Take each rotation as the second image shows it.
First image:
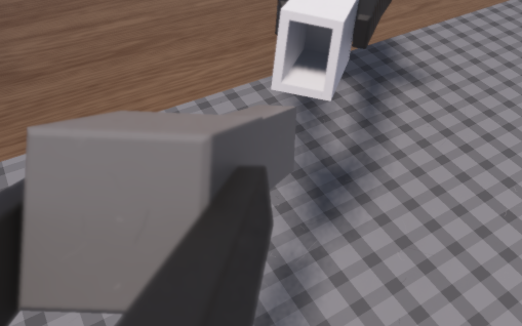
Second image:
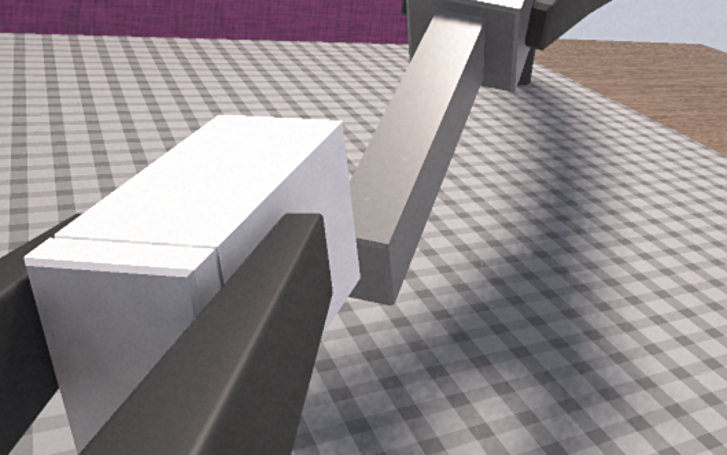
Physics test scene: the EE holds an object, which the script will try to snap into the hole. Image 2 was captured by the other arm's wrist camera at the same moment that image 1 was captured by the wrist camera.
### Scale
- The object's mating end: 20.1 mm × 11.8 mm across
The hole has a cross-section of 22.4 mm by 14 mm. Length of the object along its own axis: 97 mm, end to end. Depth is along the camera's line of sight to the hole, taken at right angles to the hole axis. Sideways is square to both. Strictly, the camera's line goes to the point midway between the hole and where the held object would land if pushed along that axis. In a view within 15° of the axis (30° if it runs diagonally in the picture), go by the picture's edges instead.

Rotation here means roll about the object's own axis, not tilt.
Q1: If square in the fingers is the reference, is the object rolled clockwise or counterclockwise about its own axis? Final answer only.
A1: Counterclockwise
